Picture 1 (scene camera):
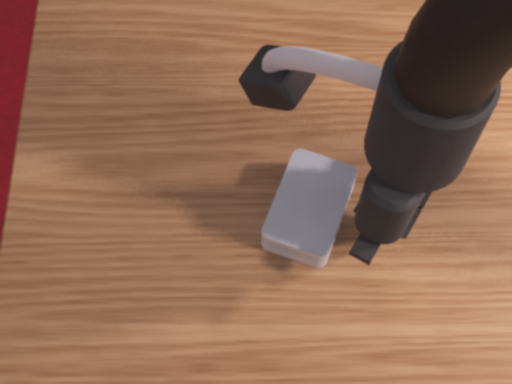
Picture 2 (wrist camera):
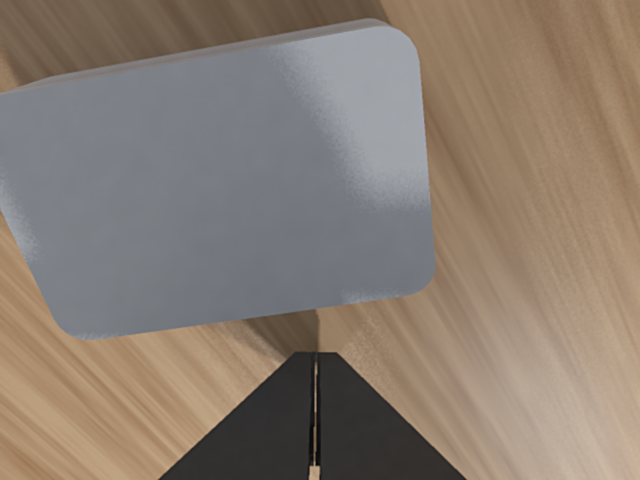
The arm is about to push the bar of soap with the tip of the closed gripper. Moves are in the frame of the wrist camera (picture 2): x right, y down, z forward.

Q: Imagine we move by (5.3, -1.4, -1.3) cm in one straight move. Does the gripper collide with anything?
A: No
